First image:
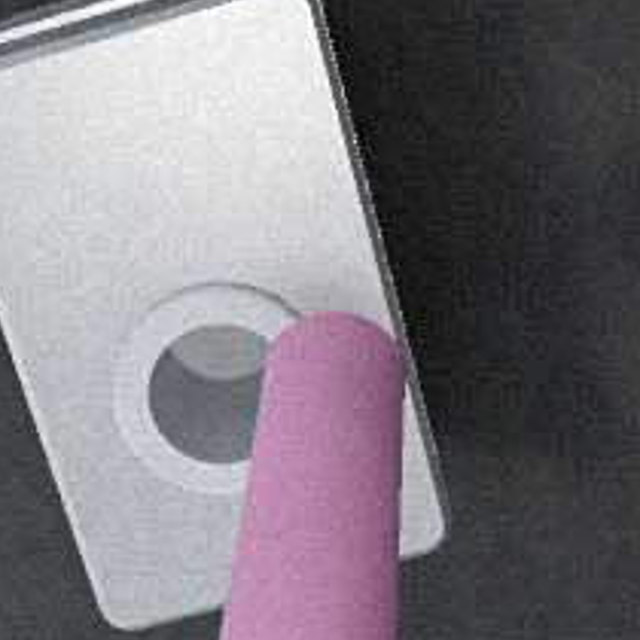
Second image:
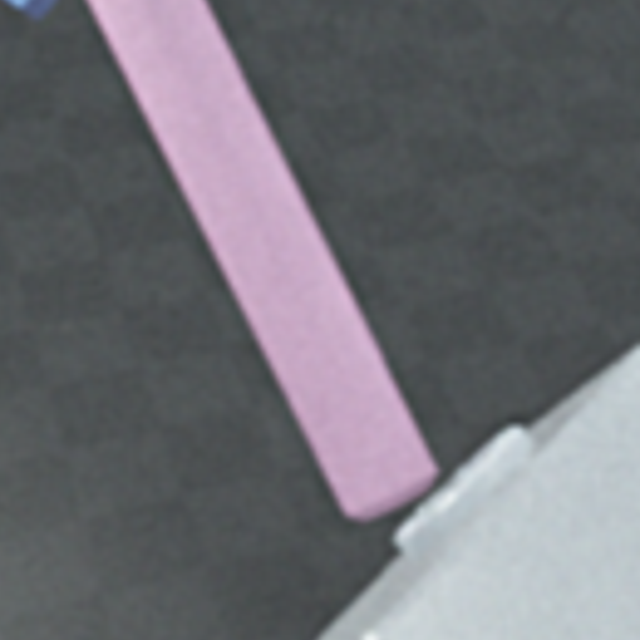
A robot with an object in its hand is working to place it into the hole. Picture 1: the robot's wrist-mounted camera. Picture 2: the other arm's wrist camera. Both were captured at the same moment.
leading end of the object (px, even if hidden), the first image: (336, 362)
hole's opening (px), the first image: (221, 395)
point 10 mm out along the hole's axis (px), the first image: (220, 430)
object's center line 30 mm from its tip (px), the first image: (314, 579)
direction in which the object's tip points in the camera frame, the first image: [0.10, -0.58, 0.81]
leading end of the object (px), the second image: (396, 502)
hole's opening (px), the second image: (455, 483)
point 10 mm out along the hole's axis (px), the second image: (396, 421)
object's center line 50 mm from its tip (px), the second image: (212, 133)
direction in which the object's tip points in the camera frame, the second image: [0.45, 0.89, 0.05]
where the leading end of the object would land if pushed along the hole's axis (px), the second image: (411, 518)
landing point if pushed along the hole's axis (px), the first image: (334, 354)
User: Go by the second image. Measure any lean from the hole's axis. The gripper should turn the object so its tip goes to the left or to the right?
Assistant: So the tip goes to the right.
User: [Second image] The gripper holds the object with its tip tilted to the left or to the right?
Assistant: The tip is tilted to the left.
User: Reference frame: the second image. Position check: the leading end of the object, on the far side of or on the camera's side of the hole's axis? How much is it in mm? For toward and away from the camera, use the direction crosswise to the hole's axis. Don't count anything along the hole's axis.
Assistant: far side, 8.6 mm
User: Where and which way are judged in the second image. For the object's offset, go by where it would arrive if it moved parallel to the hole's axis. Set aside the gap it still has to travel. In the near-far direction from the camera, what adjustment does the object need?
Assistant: Move it nearer the camera.
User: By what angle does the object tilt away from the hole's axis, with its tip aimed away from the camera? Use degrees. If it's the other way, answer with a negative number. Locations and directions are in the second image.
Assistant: 1.1
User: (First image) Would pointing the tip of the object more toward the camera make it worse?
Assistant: Yes
